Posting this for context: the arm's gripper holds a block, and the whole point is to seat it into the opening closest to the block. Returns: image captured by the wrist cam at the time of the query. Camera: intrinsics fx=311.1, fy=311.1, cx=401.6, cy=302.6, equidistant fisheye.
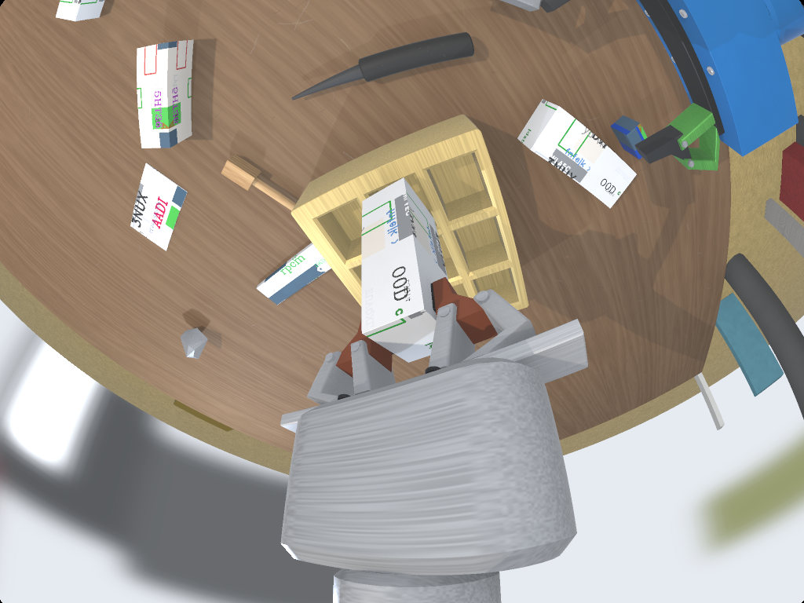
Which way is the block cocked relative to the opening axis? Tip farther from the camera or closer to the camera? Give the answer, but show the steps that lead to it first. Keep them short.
If it were straight, the block would be seen about 28° from end-on
It's seen about 38° from end-on
Its tail end leans 38 - 28 = 10° farther from the camera, so its tip points closer to the camera
So: closer
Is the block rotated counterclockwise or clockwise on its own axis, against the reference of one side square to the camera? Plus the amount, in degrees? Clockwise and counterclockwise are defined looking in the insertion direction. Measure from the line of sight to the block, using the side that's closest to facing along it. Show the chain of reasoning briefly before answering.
Across its tip, its midline runs from (380, 220) to (419, 199)
Square to the camera, that would run from (376, 212) to (422, 207)
So it's rolled about 26° counterclockwise
So: 26° counterclockwise
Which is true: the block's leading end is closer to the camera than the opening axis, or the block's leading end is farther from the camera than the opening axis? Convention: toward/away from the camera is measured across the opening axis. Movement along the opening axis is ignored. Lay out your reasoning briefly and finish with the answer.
Tip at (399, 209), opening at (403, 211)
Gap along the axis ≈ 6.7 mm
Pushed straight in, it lands at (399, 204)
Its miss has a component of 6.6 px closer to the camera
Scale that way ≈ 1.39 px/mm
Offset = 6.6 / 1.39 = 4.7 mm
So: closer
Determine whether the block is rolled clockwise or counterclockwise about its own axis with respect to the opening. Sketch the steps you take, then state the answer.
Across its tip, its midline runs from (380, 220) to (419, 199)
Matched to the opening, that would run from (378, 218) to (421, 201)
So it's rolled about 7° counterclockwise
So: counterclockwise
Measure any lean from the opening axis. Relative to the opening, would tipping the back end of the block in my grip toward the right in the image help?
No
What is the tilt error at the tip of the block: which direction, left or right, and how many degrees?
Left, 5°
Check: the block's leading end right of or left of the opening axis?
left
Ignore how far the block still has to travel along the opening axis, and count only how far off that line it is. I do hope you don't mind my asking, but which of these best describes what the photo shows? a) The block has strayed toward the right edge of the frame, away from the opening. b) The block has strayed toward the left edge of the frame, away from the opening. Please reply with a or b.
b
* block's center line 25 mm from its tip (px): (402, 237)
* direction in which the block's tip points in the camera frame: [-0.08, -0.81, 0.58]
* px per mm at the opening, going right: 1.6
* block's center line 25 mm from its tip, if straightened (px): (398, 231)
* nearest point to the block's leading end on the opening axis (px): (403, 216)
